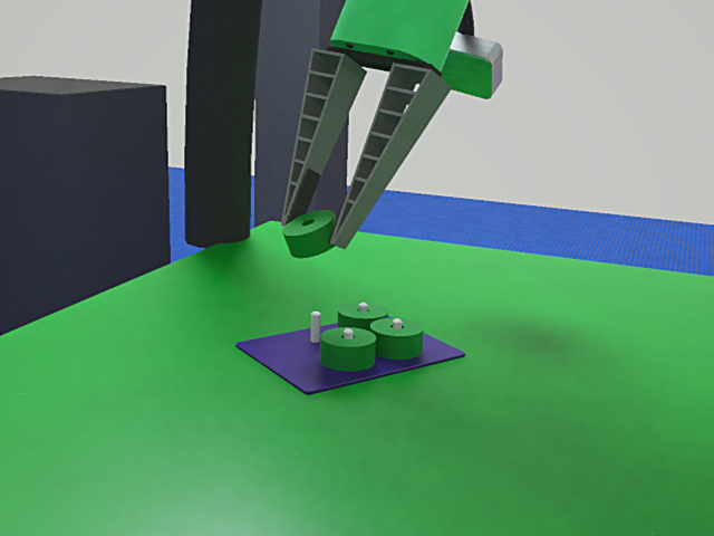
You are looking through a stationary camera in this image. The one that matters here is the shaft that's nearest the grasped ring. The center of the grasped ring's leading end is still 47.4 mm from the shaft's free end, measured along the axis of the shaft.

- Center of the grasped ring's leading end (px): (316, 245)
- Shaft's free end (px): (315, 312)
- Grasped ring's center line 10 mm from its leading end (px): (311, 231)
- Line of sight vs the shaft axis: 71 deg
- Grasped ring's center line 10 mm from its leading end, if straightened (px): (316, 230)
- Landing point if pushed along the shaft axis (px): (314, 314)
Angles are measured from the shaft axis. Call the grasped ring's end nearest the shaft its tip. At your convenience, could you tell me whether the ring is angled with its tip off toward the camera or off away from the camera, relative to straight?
Away
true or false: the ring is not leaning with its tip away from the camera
false
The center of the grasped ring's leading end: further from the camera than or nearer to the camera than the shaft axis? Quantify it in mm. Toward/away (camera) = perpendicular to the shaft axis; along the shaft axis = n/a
Hard to tell from this view: probably between 7.0 mm nearer and 4.0 mm further. I'd look again from closer, or from another side.
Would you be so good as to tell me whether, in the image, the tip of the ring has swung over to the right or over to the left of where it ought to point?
It has swung 20° over to the right.
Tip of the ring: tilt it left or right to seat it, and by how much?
Left by 20°
